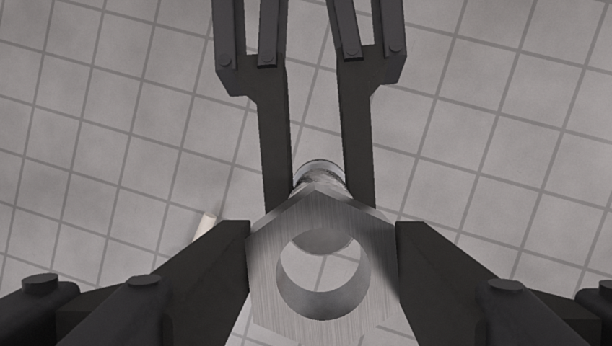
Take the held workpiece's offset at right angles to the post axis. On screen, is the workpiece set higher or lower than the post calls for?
lower
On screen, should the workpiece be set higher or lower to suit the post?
higher
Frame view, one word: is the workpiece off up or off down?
down
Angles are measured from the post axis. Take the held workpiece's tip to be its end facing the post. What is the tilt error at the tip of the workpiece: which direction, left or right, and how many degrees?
Left, 2°
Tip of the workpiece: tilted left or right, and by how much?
Left by 2°
